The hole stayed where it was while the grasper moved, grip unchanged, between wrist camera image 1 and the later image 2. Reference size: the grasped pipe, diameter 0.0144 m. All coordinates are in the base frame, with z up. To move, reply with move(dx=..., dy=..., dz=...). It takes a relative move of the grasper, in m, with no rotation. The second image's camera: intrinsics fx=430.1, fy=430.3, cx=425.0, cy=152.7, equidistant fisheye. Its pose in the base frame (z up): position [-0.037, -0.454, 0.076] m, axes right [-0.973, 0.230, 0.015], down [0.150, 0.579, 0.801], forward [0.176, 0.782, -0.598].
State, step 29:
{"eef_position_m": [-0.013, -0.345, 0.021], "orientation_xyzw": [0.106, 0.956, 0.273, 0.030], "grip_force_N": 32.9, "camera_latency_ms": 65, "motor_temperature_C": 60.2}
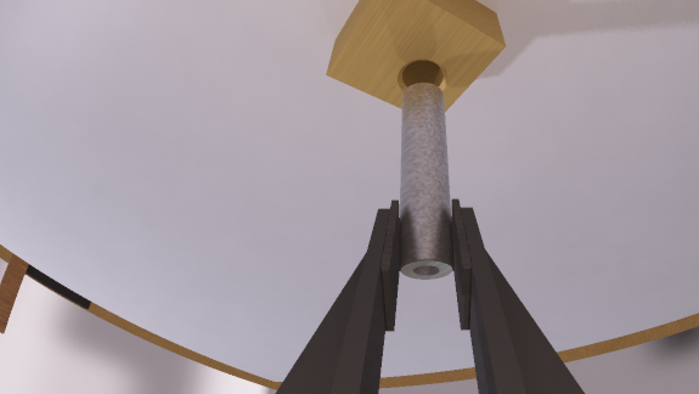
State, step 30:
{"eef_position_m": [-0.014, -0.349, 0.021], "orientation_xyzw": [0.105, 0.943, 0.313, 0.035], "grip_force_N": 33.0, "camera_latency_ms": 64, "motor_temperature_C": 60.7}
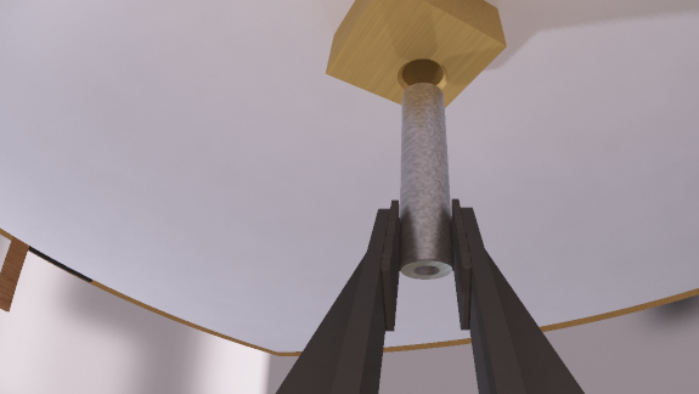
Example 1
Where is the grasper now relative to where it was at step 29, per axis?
[-0.001, -0.004, 0.000]

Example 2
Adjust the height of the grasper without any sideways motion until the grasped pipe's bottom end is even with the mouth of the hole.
move(dx=0.000, dy=0.000, dz=-0.010)
